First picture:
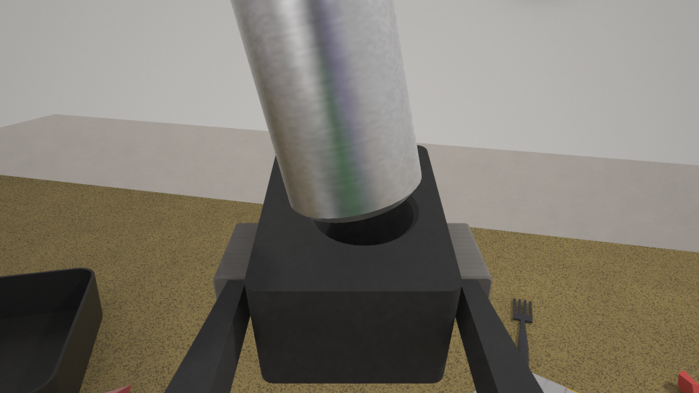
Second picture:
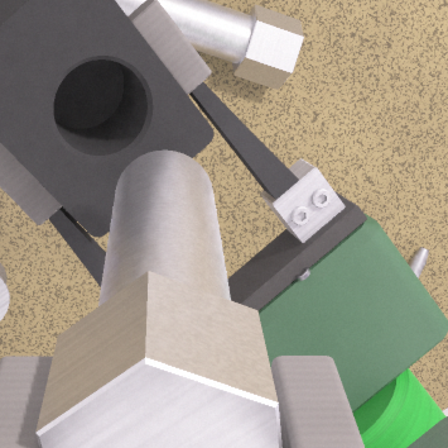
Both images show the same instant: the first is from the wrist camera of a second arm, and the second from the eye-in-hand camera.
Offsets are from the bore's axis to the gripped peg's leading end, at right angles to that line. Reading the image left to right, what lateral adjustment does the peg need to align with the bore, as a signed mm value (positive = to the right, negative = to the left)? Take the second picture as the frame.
-11.2 mm
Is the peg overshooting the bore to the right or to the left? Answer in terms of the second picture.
right
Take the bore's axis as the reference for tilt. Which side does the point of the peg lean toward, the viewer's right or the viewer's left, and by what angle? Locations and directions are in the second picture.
The viewer's right, 16.2°
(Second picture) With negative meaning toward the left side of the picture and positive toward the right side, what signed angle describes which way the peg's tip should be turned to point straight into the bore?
-16.2°
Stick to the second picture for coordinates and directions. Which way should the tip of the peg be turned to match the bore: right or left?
Left
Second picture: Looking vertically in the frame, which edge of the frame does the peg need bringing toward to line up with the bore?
The top edge
